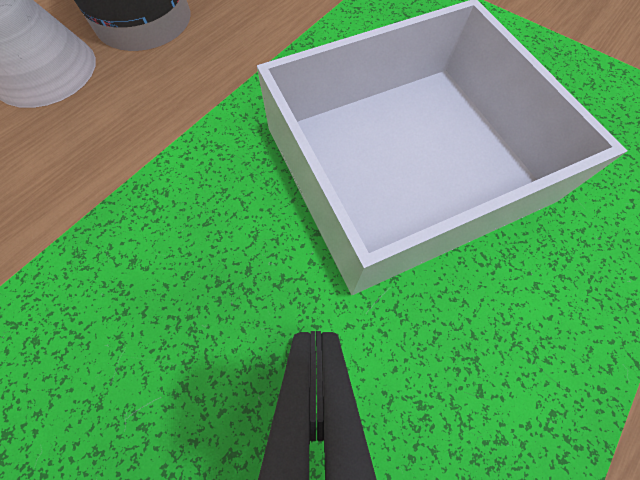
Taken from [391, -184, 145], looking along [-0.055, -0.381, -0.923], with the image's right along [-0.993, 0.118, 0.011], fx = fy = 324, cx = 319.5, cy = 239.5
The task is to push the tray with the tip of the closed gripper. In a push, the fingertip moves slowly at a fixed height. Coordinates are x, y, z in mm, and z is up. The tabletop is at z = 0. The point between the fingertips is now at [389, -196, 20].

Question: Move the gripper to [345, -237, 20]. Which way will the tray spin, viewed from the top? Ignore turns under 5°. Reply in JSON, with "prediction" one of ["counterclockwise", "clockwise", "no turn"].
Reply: {"prediction": "counterclockwise"}

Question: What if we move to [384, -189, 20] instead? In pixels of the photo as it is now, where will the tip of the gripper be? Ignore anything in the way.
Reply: [331, 356]

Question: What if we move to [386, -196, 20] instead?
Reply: [324, 338]

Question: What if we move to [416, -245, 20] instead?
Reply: [239, 226]

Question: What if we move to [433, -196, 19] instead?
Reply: [197, 354]

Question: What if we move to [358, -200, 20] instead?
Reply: [397, 318]
